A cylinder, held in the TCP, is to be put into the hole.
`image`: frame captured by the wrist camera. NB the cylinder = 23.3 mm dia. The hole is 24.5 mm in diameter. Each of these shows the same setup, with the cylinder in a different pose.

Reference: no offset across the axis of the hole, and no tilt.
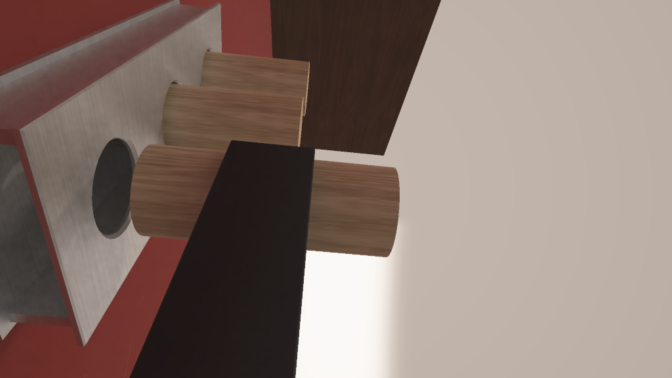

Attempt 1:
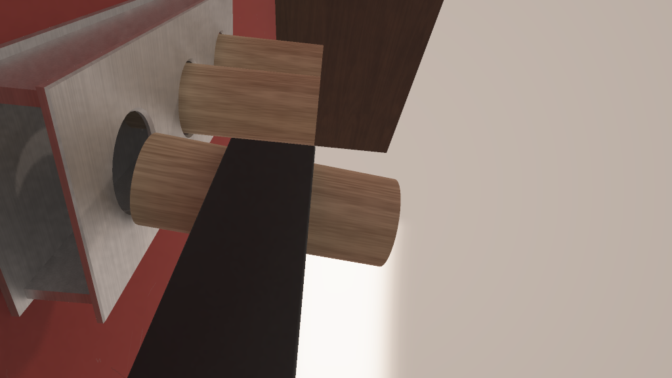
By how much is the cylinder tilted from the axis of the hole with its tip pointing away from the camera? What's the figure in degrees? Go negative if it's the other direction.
-3
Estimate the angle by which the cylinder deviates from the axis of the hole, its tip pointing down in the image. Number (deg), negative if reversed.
-5
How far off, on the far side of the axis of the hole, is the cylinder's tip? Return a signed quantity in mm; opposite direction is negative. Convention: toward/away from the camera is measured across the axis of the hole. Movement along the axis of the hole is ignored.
1
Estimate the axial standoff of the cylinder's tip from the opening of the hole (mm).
3 mm

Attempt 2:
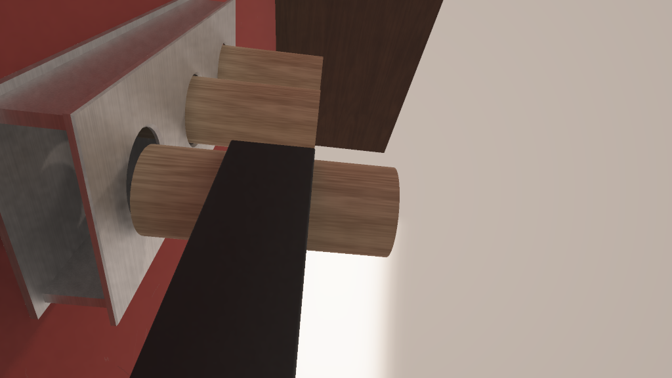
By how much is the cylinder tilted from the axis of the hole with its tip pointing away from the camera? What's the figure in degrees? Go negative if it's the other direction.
0
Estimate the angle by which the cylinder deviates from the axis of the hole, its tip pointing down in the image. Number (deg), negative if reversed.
0
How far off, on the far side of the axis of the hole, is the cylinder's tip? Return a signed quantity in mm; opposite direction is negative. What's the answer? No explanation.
-3
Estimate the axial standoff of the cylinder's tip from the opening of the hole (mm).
2 mm

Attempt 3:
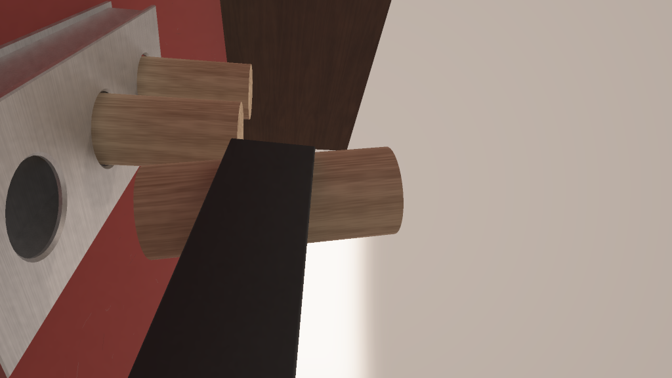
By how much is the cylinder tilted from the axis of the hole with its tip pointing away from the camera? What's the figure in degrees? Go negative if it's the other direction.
-1
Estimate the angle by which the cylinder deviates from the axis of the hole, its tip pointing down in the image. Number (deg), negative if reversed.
8
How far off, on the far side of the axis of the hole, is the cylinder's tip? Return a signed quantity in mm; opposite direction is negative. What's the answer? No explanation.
0
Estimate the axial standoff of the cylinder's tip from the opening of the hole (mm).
25 mm

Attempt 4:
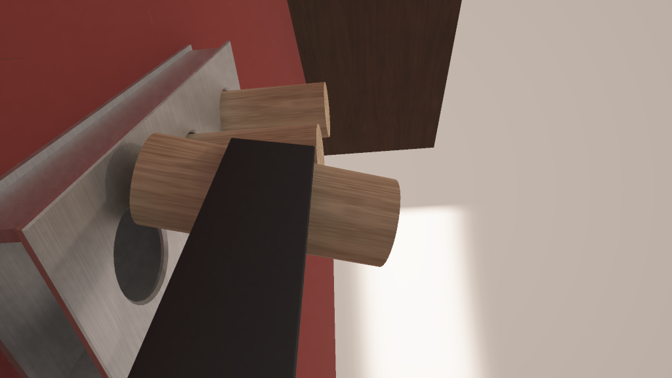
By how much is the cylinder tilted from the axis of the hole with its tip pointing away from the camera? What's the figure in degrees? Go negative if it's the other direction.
-11
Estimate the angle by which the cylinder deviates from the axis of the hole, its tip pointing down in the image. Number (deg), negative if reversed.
-14
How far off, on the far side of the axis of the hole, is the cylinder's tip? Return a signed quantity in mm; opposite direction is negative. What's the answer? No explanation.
-3
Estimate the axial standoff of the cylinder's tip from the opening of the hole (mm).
4 mm

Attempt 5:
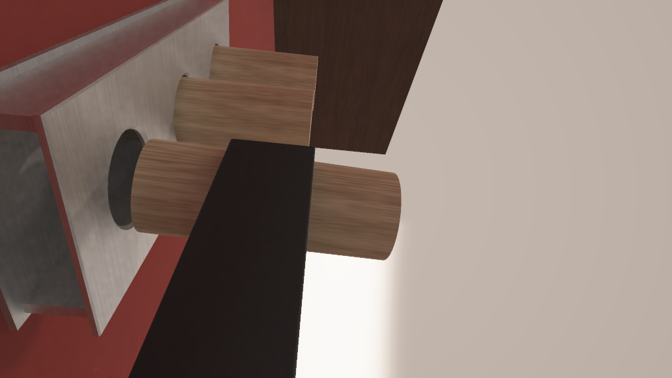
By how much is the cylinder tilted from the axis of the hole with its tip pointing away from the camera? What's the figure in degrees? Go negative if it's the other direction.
-5
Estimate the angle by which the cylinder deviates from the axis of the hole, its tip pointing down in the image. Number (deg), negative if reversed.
-2
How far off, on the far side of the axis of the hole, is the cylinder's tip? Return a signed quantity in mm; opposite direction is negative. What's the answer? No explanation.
-2
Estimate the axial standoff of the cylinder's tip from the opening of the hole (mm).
5 mm

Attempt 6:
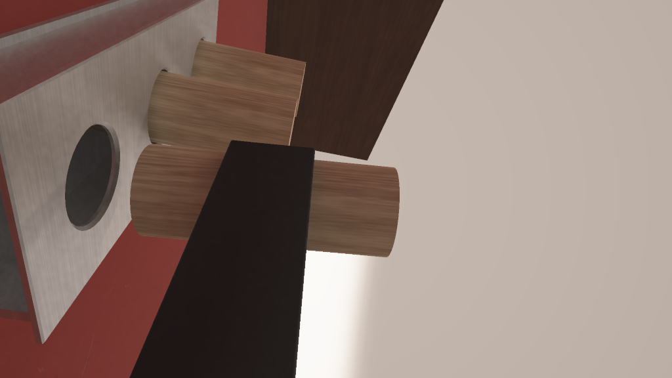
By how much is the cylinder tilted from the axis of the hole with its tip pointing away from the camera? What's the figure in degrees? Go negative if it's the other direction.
3
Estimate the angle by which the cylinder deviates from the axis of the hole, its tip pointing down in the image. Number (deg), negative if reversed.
5
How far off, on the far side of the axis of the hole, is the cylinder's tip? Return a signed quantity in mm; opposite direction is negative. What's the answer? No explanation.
6
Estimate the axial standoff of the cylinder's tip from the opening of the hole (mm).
11 mm

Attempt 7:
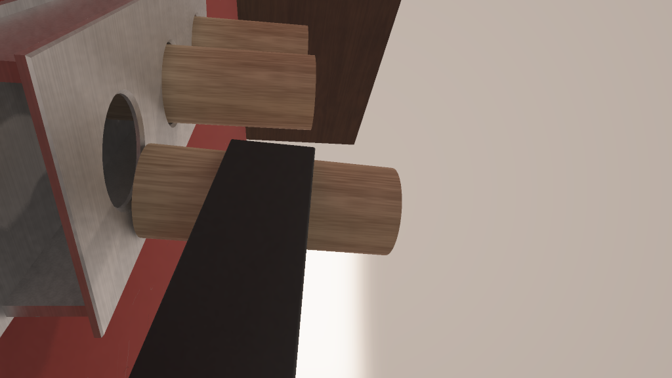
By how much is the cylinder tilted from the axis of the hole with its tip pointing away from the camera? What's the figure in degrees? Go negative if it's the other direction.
-1
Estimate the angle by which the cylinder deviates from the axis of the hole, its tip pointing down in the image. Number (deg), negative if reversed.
-3
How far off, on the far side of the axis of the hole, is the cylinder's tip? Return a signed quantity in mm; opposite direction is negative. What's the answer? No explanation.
13
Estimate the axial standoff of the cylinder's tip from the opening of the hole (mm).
1 mm
